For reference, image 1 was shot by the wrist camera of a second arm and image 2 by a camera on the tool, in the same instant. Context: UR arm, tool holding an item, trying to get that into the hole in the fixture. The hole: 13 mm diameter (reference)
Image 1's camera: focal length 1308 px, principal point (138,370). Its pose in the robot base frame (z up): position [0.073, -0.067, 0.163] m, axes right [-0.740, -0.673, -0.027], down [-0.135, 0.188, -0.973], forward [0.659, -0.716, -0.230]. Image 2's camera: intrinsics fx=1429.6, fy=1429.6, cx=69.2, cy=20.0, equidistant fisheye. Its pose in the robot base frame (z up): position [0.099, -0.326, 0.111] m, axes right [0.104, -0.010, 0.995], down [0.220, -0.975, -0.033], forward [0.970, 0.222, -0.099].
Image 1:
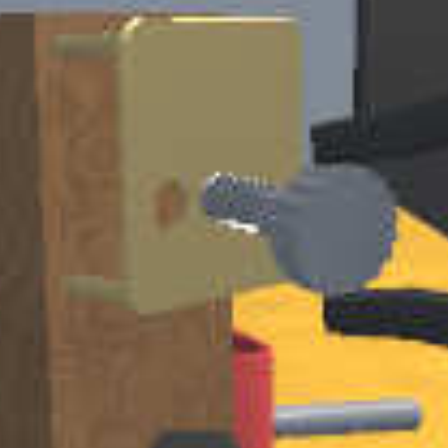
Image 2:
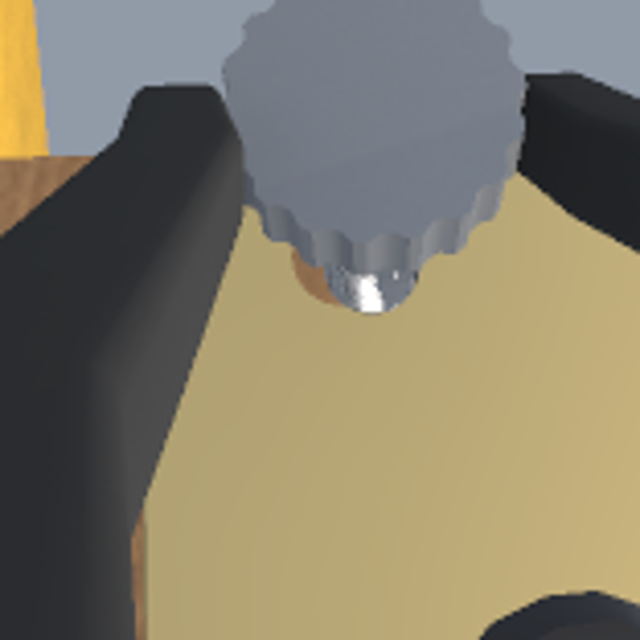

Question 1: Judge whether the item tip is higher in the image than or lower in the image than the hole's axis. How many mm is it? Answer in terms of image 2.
Lower, 2.6 mm
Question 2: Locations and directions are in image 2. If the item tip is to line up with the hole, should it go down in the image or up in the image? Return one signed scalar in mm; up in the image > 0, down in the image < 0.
2.6
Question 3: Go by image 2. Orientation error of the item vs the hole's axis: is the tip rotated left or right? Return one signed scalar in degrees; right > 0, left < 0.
5.3
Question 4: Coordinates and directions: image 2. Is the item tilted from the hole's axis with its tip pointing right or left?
Right
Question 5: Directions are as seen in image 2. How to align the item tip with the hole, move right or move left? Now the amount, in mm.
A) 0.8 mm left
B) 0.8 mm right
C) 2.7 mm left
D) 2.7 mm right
C
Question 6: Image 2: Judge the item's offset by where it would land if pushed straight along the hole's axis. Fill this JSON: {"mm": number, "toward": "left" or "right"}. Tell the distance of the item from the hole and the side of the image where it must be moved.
{"mm": 2.7, "toward": "left"}
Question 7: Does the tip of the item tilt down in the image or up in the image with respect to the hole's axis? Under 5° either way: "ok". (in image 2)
Down
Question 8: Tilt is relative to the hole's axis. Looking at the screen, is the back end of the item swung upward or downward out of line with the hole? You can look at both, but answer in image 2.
upward
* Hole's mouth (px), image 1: (170,205)
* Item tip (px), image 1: (218,196)
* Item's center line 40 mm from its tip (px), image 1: (321,225)
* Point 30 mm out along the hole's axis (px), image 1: (266,212)
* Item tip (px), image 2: (372,270)
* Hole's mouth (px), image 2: (340,256)
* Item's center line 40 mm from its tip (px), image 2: (372,136)
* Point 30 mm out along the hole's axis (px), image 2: (363,240)
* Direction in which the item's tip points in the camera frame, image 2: [0.19, 0.48, 0.85]
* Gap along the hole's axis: 13.5 mm
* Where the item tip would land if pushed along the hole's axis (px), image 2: (361,274)
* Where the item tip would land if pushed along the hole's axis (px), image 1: (177,194)
